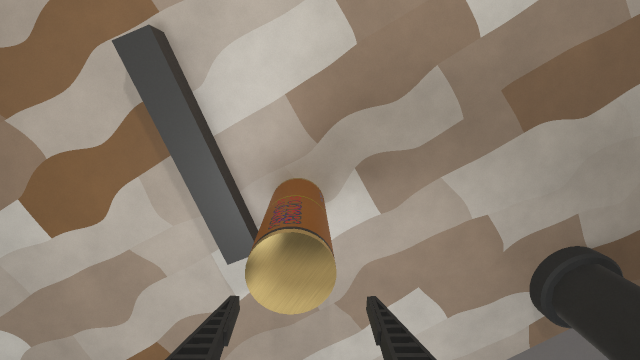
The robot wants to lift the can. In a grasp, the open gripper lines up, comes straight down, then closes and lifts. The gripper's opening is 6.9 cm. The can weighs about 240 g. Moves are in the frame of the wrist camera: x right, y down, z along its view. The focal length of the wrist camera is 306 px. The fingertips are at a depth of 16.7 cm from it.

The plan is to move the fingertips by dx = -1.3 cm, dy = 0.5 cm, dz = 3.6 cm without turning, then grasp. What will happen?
It slips out as the fingers close.
